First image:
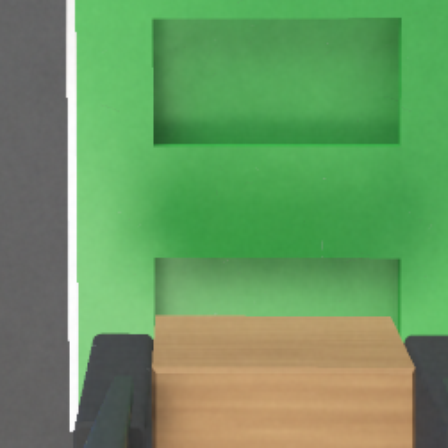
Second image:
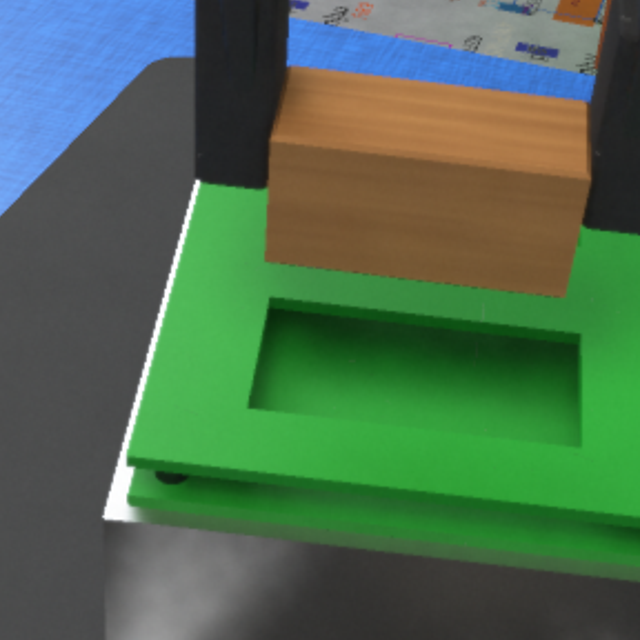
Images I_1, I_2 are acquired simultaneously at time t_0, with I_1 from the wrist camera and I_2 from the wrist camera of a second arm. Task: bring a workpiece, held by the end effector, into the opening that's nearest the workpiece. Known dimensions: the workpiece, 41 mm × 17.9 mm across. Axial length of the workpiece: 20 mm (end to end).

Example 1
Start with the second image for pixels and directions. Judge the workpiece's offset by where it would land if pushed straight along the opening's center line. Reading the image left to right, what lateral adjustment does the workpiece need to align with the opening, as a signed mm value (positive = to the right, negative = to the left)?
+2.7 mm
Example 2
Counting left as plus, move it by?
-2.7 mm
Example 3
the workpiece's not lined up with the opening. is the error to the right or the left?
to the left
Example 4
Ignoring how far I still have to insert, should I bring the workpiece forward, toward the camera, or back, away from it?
I should bring it forward.
